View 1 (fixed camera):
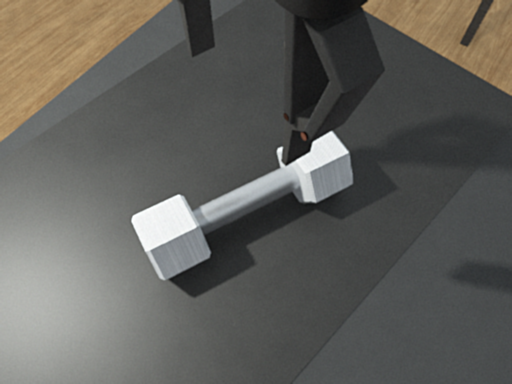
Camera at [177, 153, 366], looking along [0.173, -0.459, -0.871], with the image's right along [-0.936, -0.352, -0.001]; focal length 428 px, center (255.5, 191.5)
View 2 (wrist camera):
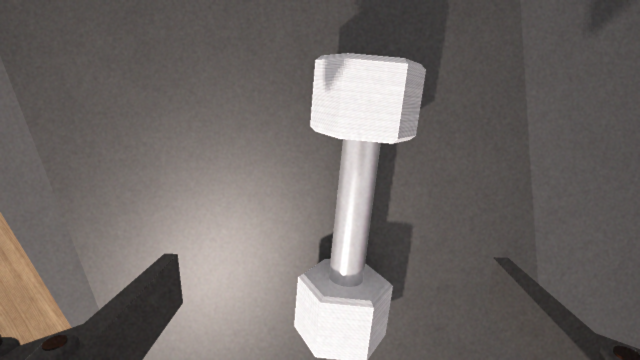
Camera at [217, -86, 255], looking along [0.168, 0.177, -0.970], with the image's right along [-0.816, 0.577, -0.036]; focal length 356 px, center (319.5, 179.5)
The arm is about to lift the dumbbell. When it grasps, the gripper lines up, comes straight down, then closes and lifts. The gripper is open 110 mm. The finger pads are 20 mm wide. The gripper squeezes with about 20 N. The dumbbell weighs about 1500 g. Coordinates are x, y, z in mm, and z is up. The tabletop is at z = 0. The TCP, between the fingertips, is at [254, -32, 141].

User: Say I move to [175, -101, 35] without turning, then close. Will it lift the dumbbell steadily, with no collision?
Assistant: No

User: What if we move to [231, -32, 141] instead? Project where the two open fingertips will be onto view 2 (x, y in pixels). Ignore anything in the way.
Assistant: [230, 245] and [551, 248]

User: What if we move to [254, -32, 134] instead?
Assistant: [188, 269] and [481, 273]

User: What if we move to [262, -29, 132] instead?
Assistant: [179, 282] and [466, 286]
